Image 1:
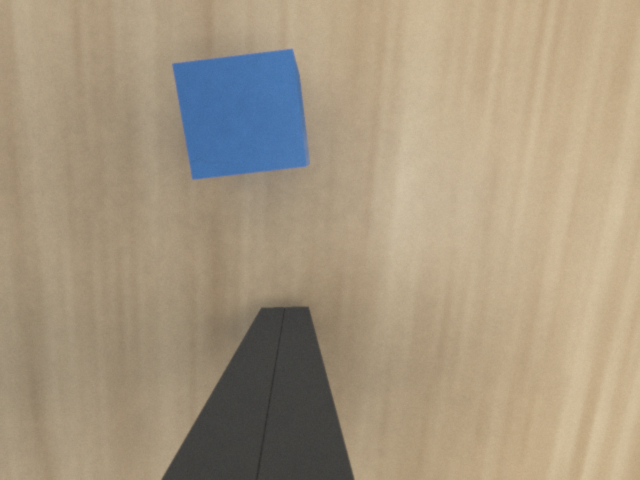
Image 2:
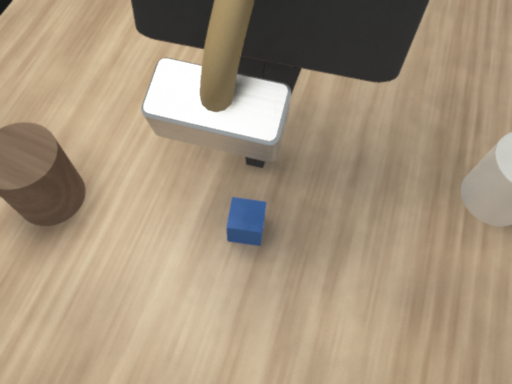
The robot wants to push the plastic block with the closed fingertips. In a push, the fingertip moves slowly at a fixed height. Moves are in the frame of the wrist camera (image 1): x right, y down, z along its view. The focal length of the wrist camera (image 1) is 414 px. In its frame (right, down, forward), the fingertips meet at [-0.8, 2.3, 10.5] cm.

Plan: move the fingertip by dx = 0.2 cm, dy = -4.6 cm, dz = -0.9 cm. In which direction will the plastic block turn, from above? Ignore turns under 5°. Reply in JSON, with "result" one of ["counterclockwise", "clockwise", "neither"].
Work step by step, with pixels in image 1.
The push goes from [287, 332] to [290, 141].
In image 1, it goes mostly up.
The center of mass is at [251, 121]. Projected to the push's height, it's at [257, 124].
The push's line passes right of the center of mass.
Pushing up, right of the center of mass, turns it counterclockwise.
Answer: {"result": "counterclockwise"}
